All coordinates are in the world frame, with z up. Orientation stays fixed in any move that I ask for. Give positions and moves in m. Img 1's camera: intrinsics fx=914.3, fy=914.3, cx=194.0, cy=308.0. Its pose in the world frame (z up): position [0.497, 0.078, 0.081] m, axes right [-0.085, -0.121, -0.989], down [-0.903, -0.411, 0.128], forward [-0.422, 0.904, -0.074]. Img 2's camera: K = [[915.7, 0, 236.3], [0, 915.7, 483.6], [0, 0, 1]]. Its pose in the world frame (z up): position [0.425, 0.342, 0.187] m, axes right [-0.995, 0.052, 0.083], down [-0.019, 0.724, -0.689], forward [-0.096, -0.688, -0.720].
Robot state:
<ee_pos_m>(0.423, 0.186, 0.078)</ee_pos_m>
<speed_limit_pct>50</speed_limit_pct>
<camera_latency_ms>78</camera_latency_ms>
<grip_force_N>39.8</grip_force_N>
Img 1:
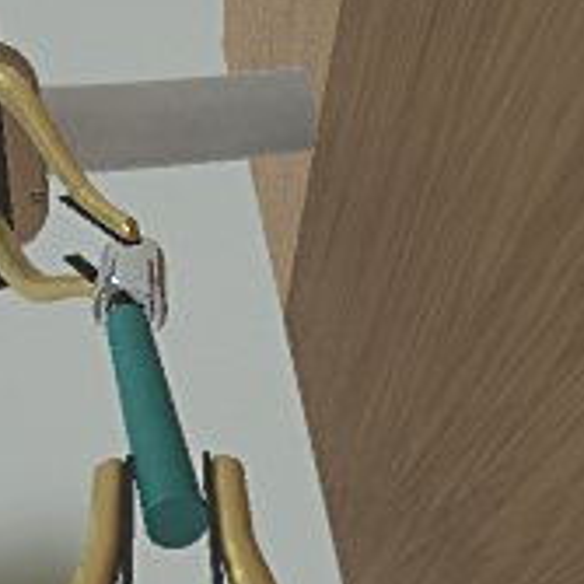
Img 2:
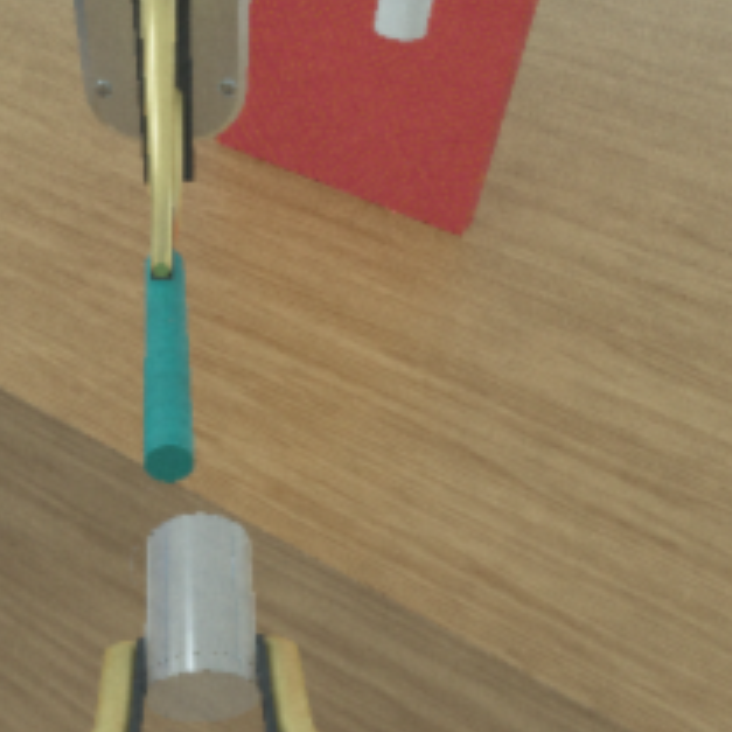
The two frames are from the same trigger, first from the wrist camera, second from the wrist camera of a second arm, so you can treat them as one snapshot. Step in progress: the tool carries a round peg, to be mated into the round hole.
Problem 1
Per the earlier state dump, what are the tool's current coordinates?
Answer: (0.423, 0.186, 0.078)
